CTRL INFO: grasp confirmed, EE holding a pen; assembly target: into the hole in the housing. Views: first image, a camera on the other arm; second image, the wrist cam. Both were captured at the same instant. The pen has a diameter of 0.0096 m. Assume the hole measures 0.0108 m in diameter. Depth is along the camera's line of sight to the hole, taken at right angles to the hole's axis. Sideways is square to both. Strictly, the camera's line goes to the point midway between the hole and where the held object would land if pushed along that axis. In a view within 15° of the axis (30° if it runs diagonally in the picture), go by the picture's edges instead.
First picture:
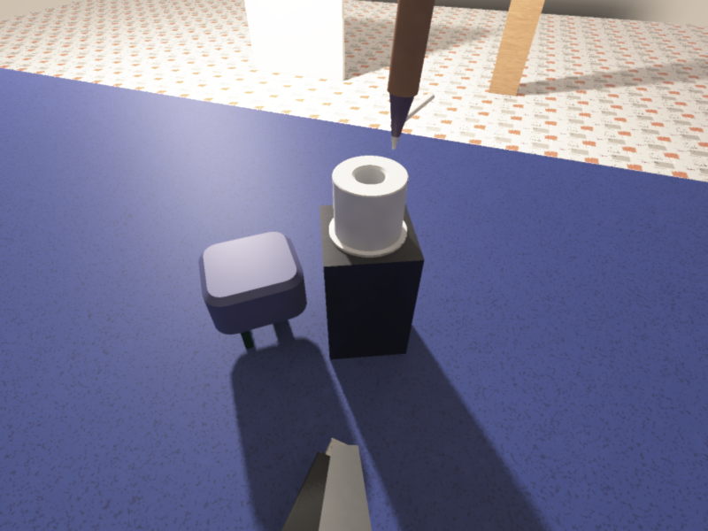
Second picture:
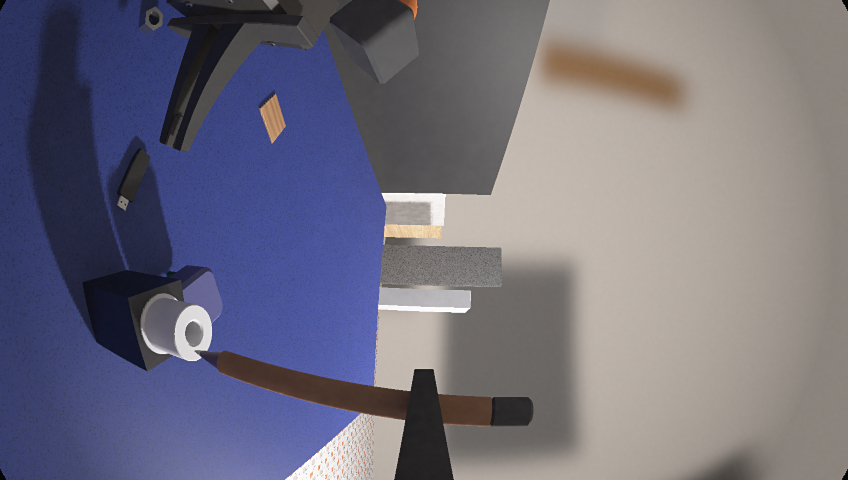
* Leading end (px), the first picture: (393, 148)
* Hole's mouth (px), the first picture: (370, 174)
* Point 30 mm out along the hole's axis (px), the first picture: (374, 82)
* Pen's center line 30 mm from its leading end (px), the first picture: (408, 49)
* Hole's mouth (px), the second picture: (194, 333)
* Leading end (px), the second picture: (195, 350)
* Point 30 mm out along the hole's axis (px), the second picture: (244, 345)
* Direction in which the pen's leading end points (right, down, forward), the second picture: [-0.99, -0.05, 0.12]
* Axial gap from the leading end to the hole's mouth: 7 mm
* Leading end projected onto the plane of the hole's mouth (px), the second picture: (184, 347)
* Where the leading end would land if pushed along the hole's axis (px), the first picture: (392, 167)
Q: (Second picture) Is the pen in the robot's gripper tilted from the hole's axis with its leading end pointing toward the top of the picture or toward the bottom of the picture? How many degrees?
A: Up, 3°
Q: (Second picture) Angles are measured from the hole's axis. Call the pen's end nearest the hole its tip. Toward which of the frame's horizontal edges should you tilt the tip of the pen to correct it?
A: Toward the bottom edge
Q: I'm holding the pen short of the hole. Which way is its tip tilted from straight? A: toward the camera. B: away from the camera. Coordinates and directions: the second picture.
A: B
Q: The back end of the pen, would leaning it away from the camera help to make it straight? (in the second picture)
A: Yes
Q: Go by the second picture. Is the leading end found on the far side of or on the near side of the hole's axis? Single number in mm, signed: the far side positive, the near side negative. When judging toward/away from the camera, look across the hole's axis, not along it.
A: -5
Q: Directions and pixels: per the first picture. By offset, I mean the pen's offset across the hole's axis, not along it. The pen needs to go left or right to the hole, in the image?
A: Left
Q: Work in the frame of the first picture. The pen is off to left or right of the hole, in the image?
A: Right
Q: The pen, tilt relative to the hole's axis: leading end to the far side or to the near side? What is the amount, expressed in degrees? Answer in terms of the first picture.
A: Near side, 2°
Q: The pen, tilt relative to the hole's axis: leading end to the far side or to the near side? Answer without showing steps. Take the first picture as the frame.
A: Near side
